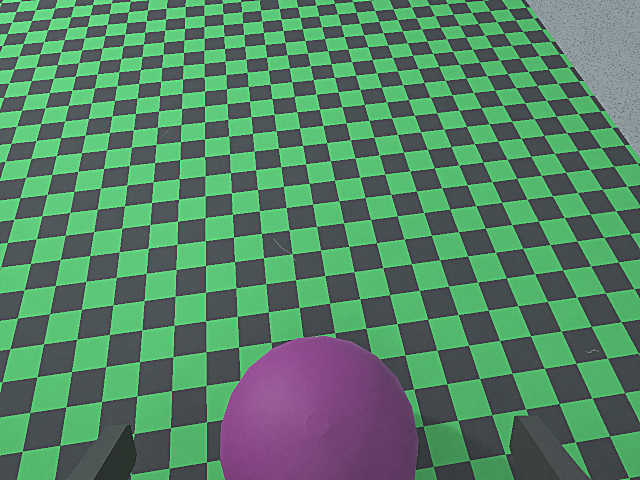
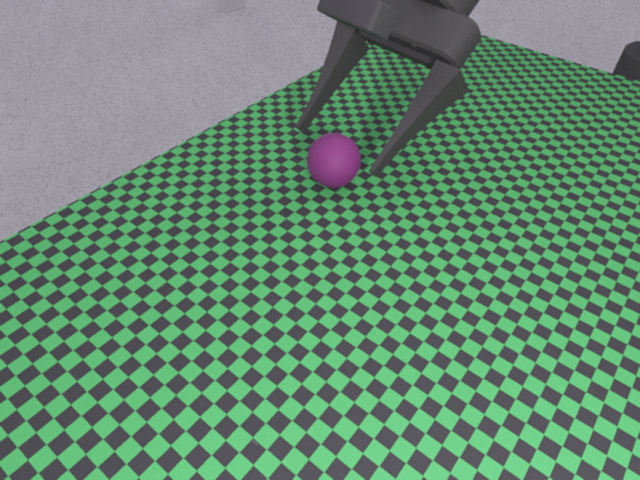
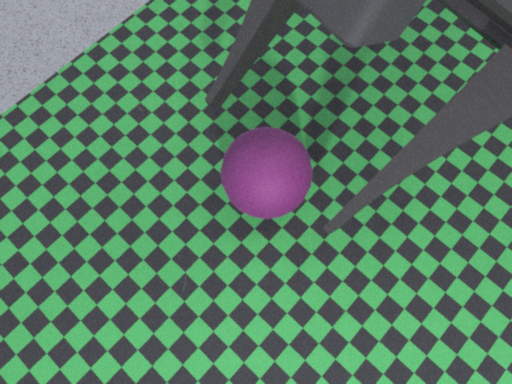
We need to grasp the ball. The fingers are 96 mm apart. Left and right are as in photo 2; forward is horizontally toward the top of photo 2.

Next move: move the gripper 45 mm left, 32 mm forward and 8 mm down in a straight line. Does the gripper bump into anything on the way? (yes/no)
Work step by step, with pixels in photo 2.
Path of the gripper's tip: (334, 151) to (289, 138)
Height above the table: 37 mm to 29 mm
After 22 mm, a finger hits the ball at (352, 169).
Answer: yes
